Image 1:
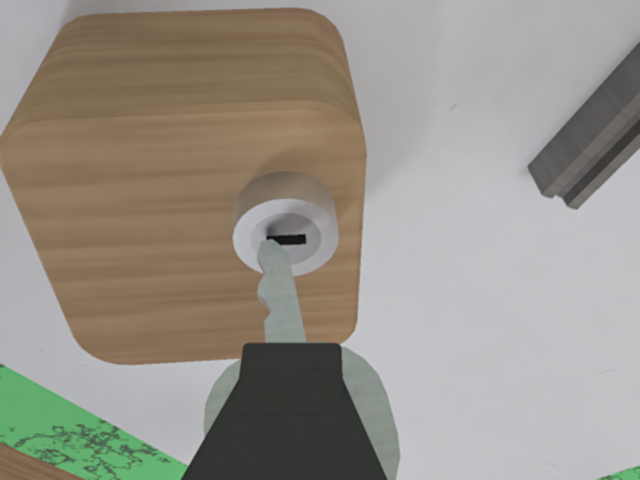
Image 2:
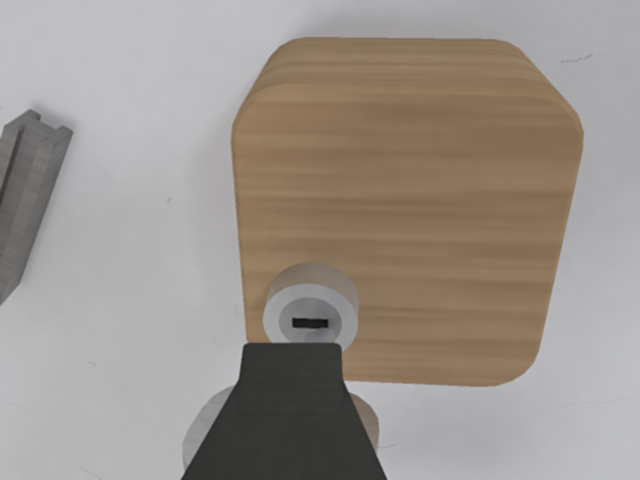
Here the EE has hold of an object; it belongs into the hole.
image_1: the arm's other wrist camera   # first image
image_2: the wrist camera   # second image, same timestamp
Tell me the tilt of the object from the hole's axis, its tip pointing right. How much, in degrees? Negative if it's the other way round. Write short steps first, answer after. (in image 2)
Tip at (326, 332)
10 mm back along its center line: (316, 357)
If it were straight, that would be at (323, 367)
The difference has a component of 7.8 px left
At about 5.56 px/mm, that's 7.8 / 5.56 = 1.4 mm
Its back end leans asin(1.4 / 10) = 8° that way, so its tip points right
Answer: 8
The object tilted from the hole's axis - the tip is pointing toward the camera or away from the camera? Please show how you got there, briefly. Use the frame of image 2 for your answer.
Tip at (326, 332)
10 mm back along its center line: (316, 357)
If it were straight, that would be at (323, 367)
The difference has a component of 7.7 px toward the camera
At about 4.27 px/mm, that's 7.7 / 4.27 = 1.8 mm
Its back end leans asin(1.8 / 10) = 10° that way, so its tip points away from the camera
Answer: away
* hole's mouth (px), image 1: (286, 240)
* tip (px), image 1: (267, 243)
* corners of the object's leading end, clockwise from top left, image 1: (261, 240), (272, 239), (272, 245), (261, 247)
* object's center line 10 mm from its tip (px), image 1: (275, 291)
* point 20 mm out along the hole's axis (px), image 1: (290, 327)
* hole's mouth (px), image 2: (310, 323)
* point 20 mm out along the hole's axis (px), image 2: (300, 396)
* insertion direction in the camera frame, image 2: [0.07, -0.50, 0.87]
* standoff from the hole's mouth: 1.6 mm
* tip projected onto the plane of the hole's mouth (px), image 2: (327, 327)
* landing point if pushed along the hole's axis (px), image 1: (266, 237)
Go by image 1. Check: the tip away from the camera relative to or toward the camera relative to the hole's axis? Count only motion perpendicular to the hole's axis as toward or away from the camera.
toward
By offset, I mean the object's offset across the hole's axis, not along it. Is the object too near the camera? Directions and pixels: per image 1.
Yes
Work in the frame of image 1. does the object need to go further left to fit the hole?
no
